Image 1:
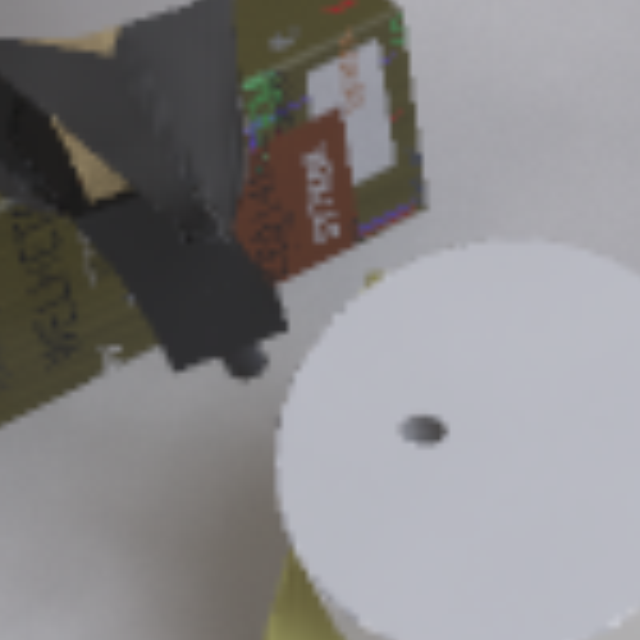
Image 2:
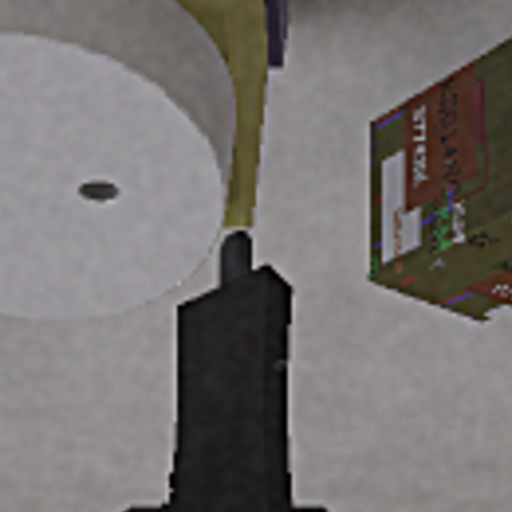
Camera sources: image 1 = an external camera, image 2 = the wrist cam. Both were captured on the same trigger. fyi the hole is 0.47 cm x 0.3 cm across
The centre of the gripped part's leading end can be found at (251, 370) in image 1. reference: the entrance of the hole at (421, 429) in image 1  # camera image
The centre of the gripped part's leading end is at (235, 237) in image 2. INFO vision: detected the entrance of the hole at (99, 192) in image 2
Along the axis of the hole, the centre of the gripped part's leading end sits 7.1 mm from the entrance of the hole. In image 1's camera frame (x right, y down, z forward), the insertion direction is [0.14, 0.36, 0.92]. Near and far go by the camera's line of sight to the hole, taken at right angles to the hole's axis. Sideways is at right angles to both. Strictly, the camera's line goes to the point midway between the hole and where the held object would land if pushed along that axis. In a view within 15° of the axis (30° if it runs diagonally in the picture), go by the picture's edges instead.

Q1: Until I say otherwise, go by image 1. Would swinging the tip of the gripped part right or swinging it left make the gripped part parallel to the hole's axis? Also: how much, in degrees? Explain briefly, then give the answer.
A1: Tip at (251, 370)
30 mm back along its center line: (164, 235)
If it were straight, that would be at (182, 238)
The difference has a component of 15.5 px left
At about 10.95 px/mm, that's 15.5 / 10.95 = 1.4 mm
Its back end leans asin(1.4 / 30) = 3° that way, so its tip points right
=> 3 degrees left
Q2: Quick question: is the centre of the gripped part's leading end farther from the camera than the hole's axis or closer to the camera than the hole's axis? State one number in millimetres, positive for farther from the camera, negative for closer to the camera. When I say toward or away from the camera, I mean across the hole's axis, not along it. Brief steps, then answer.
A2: Image 1: tip at (251, 370), hole at (421, 429)
Image 2: tip at (235, 237), hole at (99, 192)
Let g be the gap along the axis, d the offset away from image 1's camera, and s the offset to the right in image 1
s ≈ -12.5 mm
In image 1 it looks 11.9 mm out along the axis: 0.43 g + 0.9 d + 0.03 s = 11.9
In image 2 it looks 1.9 mm out along the axis: 0.7 g + 0.41 d + 0.59 s = 1.9
Solving: g = 7.3 mm, d = 10.1 mm
=> 10.1
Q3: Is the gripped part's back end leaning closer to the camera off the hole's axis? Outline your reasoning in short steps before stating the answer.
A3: Tip at (251, 370)
30 mm back along its center line: (164, 235)
If it were straight, that would be at (182, 238)
The difference has a component of 10.8 px farther from the camera
At about 9.64 px/mm, that's 10.8 / 9.64 = 1.1 mm
Its back end leans asin(1.1 / 30) = 2° that way, so its tip points closer to the camera
=> No
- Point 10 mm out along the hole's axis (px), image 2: (86, 254)
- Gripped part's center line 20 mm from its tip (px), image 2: (232, 376)
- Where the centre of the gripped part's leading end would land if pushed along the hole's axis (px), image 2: (240, 193)
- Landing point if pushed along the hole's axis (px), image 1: (266, 400)
